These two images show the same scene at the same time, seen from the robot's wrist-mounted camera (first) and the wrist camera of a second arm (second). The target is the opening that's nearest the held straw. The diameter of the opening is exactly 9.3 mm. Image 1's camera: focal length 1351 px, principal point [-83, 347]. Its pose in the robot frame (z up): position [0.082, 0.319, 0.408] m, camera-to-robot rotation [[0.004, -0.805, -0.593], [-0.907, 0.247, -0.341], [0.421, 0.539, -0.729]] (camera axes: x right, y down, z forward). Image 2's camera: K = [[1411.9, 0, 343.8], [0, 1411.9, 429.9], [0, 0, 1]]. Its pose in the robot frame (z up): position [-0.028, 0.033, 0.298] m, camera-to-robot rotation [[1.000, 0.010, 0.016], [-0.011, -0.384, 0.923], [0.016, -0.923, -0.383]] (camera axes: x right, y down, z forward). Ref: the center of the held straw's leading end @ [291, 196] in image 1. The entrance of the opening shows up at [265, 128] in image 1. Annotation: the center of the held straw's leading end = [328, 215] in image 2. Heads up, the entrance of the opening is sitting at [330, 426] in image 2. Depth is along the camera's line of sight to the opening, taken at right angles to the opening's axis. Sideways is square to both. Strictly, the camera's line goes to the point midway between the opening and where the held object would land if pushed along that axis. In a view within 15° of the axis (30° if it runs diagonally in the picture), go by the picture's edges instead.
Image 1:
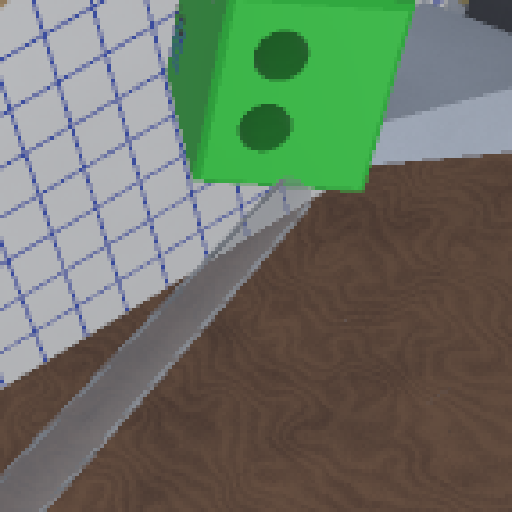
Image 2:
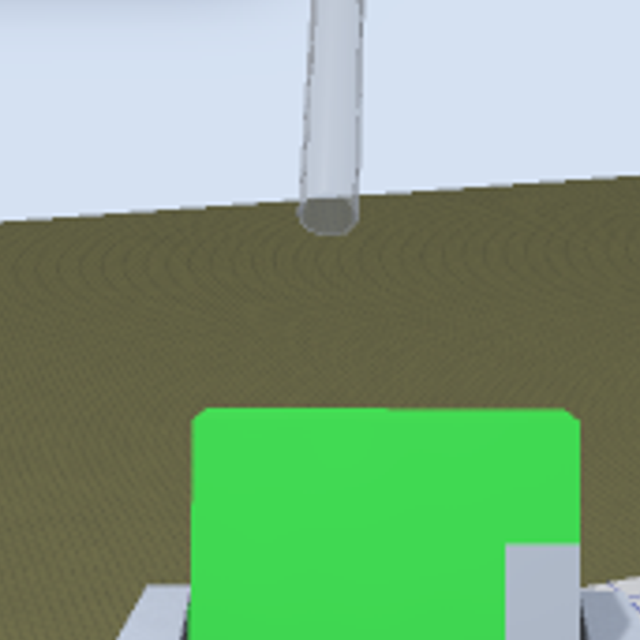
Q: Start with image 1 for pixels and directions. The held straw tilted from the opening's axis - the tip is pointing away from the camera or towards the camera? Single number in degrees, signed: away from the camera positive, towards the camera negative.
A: 16
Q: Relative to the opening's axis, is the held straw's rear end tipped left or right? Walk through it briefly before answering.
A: Tip at [291, 196]
50 mm back along its center line: [159, 342]
If it were straight, that would be at [358, 387]
The difference has a component of 172.7 px left
At about 7.66 px/mm, that's 172.7 / 7.66 = 22.5 mm
Its rear end leans asin(22.5 / 50) = 27° that way, so its tip points right
=> left
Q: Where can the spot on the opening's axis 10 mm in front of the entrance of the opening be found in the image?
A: [274, 155]
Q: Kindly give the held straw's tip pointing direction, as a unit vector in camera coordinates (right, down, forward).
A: [0.55, -0.47, 0.69]
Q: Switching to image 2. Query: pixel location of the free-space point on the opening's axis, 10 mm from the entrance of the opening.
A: [331, 334]
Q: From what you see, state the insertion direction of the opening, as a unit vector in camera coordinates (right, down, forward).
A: [-0.01, 1.00, -0.09]
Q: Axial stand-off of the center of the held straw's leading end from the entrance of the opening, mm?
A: 23.0 mm
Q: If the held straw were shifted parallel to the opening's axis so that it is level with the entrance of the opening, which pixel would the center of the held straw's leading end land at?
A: [326, 426]
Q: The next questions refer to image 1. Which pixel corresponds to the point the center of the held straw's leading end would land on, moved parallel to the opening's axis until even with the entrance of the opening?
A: [268, 130]
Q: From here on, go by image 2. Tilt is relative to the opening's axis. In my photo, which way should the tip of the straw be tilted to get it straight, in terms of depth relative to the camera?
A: Away from the camera
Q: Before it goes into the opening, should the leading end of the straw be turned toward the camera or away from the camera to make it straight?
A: away
